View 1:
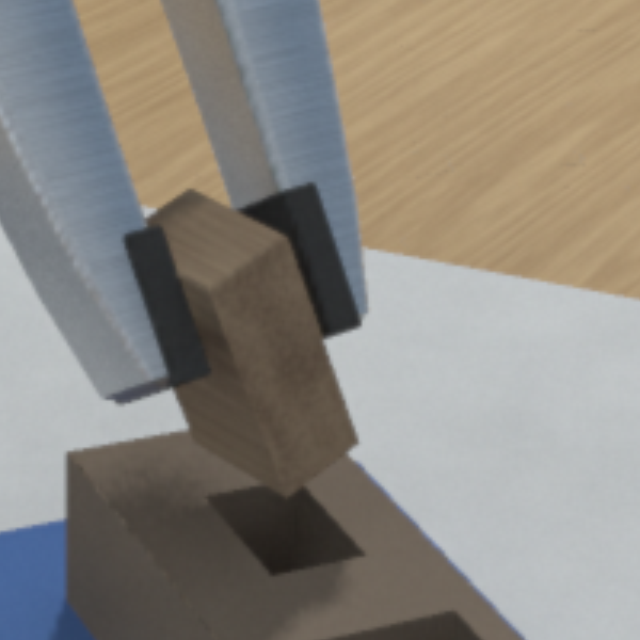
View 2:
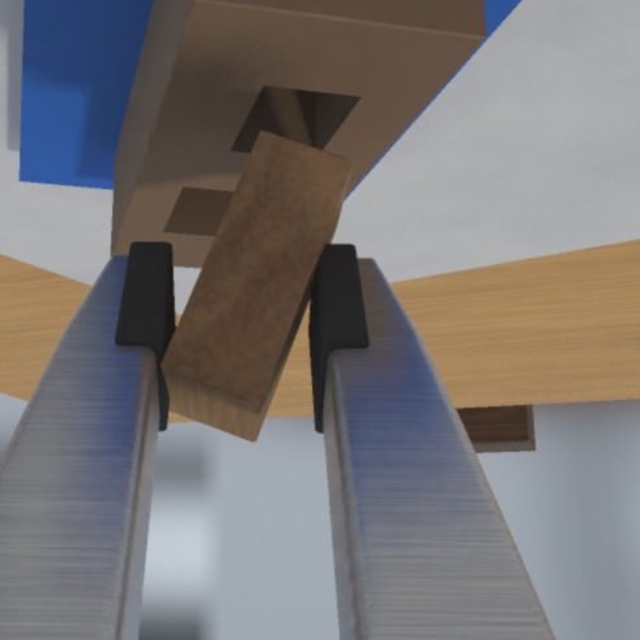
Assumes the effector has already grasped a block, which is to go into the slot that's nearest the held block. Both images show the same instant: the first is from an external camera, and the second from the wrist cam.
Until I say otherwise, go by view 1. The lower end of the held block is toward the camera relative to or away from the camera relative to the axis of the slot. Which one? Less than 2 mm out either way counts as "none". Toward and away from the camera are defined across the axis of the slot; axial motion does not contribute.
Away
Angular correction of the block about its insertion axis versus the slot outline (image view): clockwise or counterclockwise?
clockwise
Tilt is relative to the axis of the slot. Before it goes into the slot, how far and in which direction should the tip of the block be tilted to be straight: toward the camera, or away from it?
10° toward the camera
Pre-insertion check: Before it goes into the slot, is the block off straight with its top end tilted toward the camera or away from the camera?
Its top end is tilted 10° toward the camera.
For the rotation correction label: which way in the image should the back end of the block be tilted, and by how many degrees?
Right, 19°
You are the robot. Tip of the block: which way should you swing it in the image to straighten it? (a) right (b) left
b
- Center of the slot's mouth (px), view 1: [284, 525]
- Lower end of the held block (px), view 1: [276, 444]
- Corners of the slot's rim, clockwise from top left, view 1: [203, 496], [296, 477], [367, 555], [271, 576]
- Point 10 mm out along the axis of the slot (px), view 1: [287, 464]
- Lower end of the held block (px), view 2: [301, 180]
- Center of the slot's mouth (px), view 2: [291, 125]
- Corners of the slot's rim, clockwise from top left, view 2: [263, 85], [361, 96], [315, 159], [229, 151]
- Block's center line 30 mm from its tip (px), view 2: [228, 363]
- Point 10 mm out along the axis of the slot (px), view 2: [292, 185]
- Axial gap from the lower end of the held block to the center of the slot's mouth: 10.8 mm
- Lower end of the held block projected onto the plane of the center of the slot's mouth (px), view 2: [301, 113]
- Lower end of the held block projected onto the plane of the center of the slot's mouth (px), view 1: [273, 510]
